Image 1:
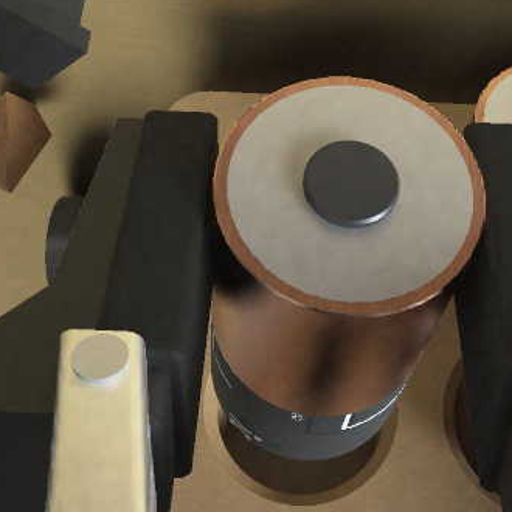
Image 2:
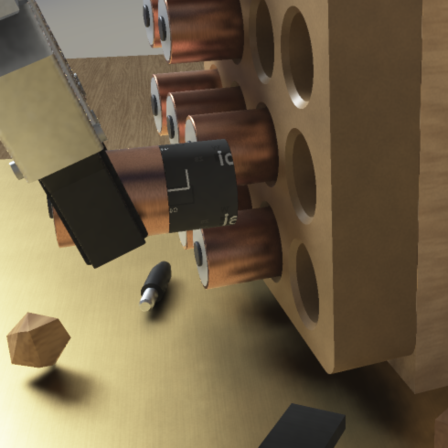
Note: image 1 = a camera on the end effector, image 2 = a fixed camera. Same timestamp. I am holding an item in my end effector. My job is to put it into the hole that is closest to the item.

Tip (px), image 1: (306, 364)
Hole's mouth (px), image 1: (300, 404)
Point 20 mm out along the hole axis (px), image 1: (305, 360)
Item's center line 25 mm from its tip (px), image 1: (324, 291)
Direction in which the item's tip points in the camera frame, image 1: [-0.05, 0.53, 0.85]
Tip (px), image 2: (229, 181)
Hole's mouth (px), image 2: (299, 176)
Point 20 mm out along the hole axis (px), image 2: (237, 185)
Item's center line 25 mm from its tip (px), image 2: (144, 191)
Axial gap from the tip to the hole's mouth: 0.0222 m
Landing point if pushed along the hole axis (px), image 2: (299, 172)
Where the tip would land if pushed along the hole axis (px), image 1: (301, 413)

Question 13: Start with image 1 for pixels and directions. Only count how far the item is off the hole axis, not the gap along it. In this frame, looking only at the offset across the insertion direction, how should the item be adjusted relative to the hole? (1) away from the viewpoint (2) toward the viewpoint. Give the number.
1

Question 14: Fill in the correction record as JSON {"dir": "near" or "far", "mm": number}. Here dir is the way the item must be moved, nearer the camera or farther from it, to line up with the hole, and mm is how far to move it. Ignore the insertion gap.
{"dir": "far", "mm": 1.4}

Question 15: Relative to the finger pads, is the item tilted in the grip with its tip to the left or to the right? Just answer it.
Left
